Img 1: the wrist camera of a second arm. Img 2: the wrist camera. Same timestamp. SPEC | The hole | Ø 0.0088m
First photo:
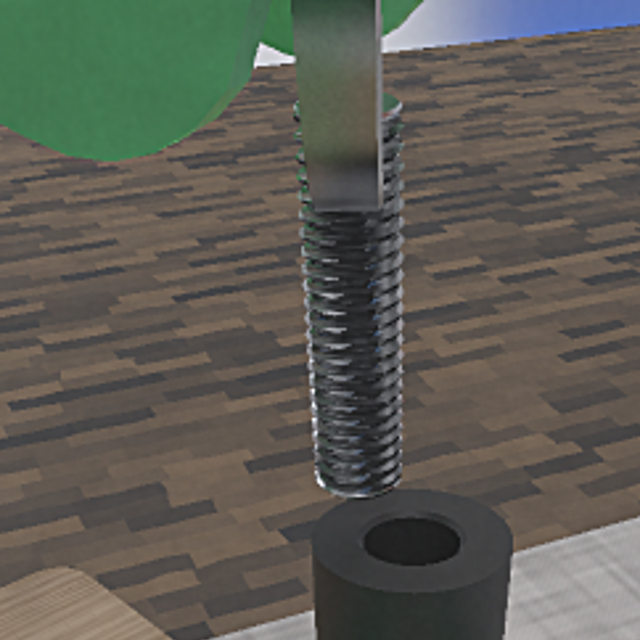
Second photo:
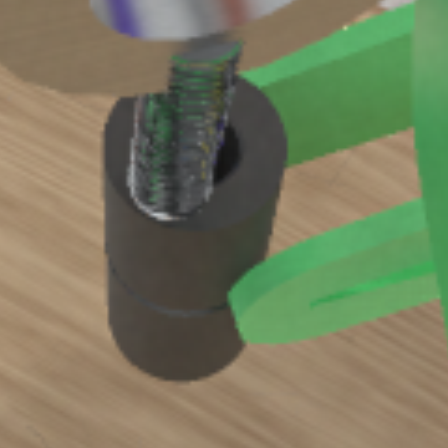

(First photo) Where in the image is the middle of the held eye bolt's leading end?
[358, 478]
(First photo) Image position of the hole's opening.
[412, 537]
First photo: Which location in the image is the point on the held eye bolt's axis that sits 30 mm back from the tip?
[347, 88]
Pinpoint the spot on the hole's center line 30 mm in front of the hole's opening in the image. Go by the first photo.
[421, 155]
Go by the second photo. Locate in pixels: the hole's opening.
[194, 144]
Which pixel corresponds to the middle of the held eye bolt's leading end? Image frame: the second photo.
[169, 183]
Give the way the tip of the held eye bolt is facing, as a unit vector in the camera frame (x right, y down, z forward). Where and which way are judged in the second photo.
[-0.08, 0.53, 0.84]
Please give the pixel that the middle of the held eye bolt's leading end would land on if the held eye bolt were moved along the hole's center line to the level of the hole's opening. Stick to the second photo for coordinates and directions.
[168, 198]
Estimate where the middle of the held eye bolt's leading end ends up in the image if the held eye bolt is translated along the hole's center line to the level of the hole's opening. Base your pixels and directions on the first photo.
[359, 514]
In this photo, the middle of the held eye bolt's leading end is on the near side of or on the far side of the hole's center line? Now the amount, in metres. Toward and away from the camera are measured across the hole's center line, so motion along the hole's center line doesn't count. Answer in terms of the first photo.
far side, 0.0041 m
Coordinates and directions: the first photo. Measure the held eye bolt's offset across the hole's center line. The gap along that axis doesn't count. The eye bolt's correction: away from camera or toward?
Toward the camera.
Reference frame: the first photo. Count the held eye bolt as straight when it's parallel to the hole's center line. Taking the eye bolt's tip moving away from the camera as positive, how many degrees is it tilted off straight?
3°
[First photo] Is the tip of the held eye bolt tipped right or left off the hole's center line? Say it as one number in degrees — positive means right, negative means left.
1
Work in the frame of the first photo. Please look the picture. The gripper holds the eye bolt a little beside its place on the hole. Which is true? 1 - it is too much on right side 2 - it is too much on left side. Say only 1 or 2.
2
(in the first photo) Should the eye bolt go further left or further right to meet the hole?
right
